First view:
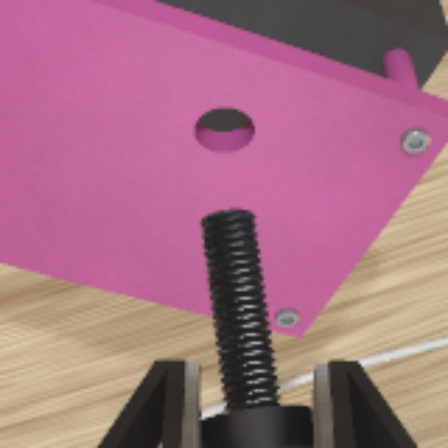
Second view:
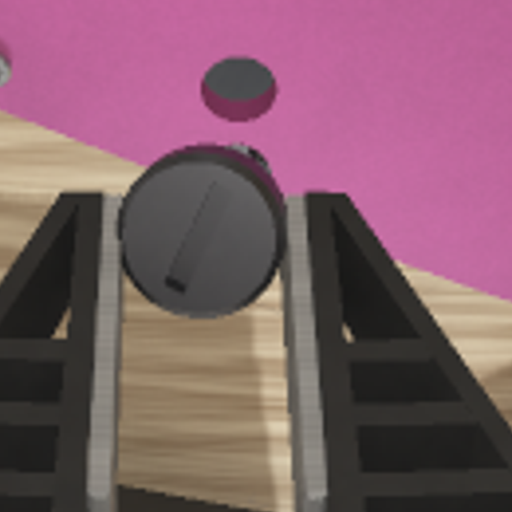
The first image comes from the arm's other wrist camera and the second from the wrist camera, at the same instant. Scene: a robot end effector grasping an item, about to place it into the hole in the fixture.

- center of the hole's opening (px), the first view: [224, 130]
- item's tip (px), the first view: [227, 217]
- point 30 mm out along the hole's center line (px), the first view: [229, 280]
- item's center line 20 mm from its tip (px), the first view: [246, 357]
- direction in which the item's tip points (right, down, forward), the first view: [-0.13, -0.92, 0.36]
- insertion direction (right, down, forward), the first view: [-0.04, -0.69, 0.73]
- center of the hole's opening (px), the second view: [238, 89]
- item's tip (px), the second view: [237, 178]
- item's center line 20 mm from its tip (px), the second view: [217, 210]
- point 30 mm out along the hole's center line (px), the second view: [236, 237]
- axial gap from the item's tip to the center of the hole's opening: 19 mm
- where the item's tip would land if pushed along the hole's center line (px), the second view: [239, 91]
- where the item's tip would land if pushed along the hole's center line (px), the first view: [224, 129]
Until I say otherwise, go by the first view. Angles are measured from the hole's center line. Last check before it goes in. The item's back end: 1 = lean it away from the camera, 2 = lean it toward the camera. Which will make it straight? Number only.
2
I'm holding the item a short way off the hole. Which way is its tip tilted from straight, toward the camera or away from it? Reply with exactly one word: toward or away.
toward
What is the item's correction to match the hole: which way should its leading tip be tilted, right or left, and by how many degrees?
Right, 5 degrees
